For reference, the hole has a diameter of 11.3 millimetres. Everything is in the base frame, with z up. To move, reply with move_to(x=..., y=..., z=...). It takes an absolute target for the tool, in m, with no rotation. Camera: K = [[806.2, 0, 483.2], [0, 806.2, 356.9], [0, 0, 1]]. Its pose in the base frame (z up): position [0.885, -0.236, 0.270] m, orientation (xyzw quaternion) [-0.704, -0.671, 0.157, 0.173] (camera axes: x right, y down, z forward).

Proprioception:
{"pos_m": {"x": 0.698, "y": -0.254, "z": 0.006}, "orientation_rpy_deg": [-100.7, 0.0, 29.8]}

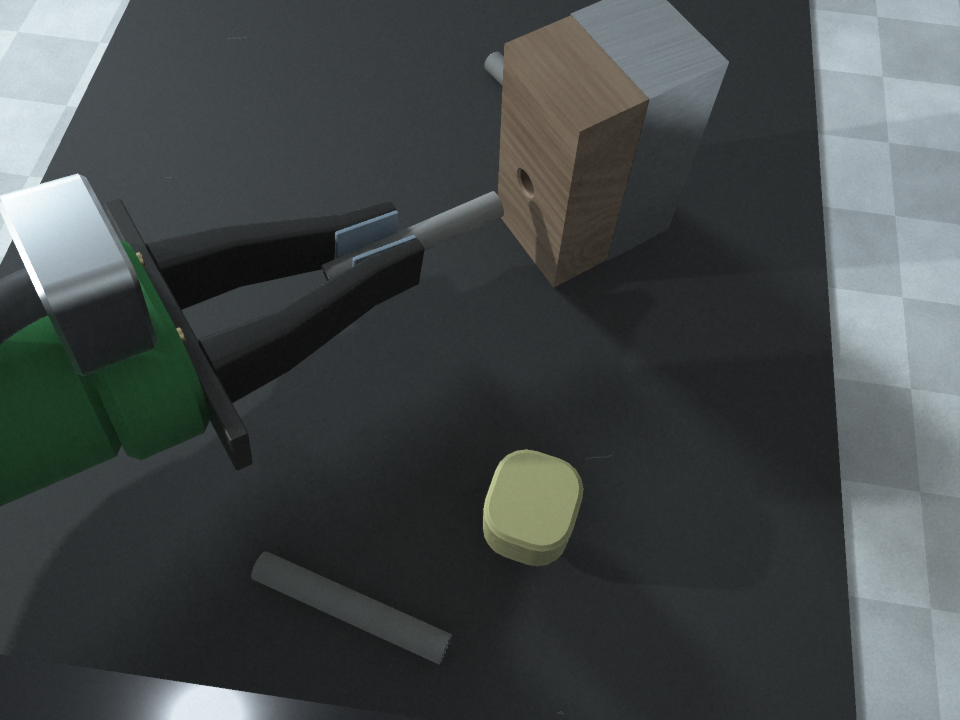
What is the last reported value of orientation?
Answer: [-100.7, 0.0, 29.8]
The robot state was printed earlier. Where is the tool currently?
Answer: {"x": 0.698, "y": -0.254, "z": 0.006}
